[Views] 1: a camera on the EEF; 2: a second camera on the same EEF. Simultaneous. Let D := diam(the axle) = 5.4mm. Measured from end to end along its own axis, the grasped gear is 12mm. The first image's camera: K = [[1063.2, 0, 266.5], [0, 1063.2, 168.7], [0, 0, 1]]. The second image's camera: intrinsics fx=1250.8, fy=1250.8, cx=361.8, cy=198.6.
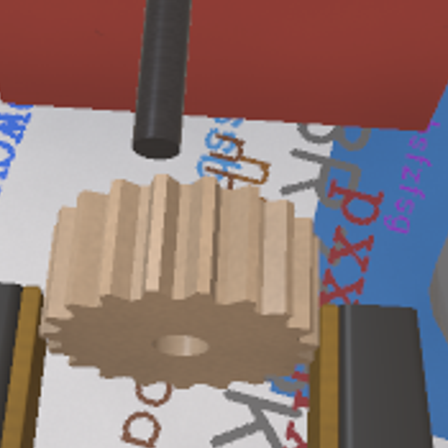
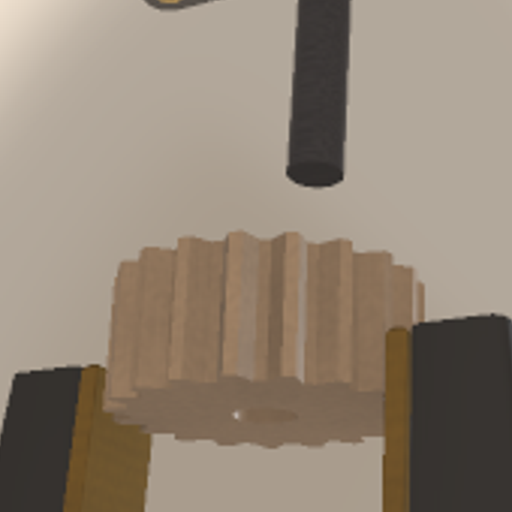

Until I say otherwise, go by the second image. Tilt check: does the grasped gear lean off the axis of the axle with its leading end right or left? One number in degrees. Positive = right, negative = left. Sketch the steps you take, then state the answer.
Leading end at [270, 286]
10 mm back along its center line: [266, 394]
If it were straight, that would be at [263, 392]
The difference has a component of 3.4 px right
At about 11.44 px/mm, that's 3.4 / 11.44 = 0.3 mm
Its tail end leans asin(0.3 / 10) = 2° that way, so its leading end points left
=> -2
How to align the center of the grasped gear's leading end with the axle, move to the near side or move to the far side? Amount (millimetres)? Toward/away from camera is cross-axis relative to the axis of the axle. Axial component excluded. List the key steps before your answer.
The second image: leading end at [270, 286], axle at [315, 174]
The first image: leading end at [187, 238], axle at [156, 148]
Let g be the gap along the axis, d the offset away from the second image's camera, and s the offset to the right in the second image
s ≈ -3.5 mm
In the second image it looks 10.3 mm out along the axis: 0.89 g + 0.45 d + 0.01 s = 10.3
In the first image it looks 9.2 mm out along the axis: 0.89 g - 0.4 d - 0.2 s = 9.2
Solving: g = 10.5 mm, d = 2.2 mm
=> 2.2 mm to the near side
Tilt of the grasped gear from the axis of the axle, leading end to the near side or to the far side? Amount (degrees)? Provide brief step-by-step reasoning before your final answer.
If it were straight, the grasped gear would be seen about 68° from end-on
It's seen about 71° from end-on
Its tail end leans 71 - 68 = 3° to the far side, so its leading end points to the near side
=> 3° to the near side
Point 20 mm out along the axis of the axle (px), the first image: [141, 323]
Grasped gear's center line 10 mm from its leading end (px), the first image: [181, 327]
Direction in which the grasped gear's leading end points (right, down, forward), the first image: [0.02, -0.87, 0.50]
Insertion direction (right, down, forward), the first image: [0.03, -0.90, 0.44]
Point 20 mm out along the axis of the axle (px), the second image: [304, 381]
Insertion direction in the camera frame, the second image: [0.03, -0.90, 0.44]
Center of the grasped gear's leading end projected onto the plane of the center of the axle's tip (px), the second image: [277, 182]
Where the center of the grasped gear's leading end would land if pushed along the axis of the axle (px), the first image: [193, 150]
